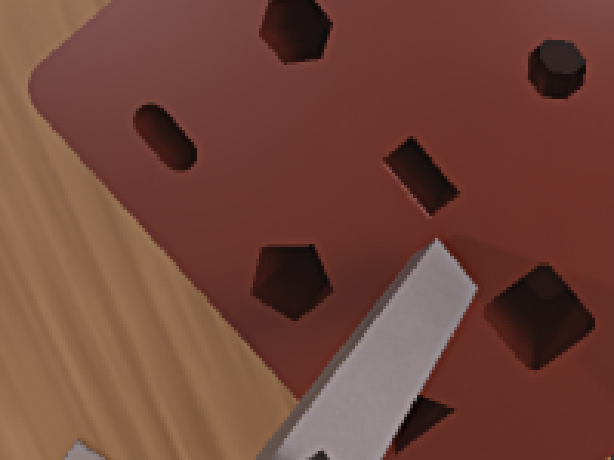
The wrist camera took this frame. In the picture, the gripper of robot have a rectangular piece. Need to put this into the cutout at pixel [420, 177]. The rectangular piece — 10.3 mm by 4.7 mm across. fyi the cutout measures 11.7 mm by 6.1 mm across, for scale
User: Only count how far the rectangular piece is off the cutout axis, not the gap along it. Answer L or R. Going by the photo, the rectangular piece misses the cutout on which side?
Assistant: R

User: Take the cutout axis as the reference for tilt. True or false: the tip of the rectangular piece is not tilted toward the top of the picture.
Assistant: False

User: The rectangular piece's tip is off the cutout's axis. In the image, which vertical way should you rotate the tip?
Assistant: Down

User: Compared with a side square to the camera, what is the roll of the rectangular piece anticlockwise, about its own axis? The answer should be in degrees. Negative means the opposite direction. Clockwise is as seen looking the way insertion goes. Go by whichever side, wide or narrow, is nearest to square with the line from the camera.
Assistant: -19.4

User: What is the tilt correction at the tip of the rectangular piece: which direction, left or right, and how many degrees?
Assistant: Left, 7.0°

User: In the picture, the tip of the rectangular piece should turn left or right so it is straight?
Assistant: left

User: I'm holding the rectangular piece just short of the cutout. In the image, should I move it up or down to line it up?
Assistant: up

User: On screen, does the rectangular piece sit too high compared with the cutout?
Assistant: No

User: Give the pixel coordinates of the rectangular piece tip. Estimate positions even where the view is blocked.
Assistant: (447, 269)

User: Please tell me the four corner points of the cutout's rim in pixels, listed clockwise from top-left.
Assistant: (382, 160), (411, 136), (459, 193), (429, 217)

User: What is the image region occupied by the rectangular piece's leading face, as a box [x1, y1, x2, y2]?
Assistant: [420, 241, 474, 297]

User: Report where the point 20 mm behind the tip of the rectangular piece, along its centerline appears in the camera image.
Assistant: (407, 329)

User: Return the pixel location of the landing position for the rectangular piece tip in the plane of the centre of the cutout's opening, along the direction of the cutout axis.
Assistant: (450, 263)

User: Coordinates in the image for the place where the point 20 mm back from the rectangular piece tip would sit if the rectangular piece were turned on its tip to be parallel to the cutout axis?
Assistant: (424, 316)
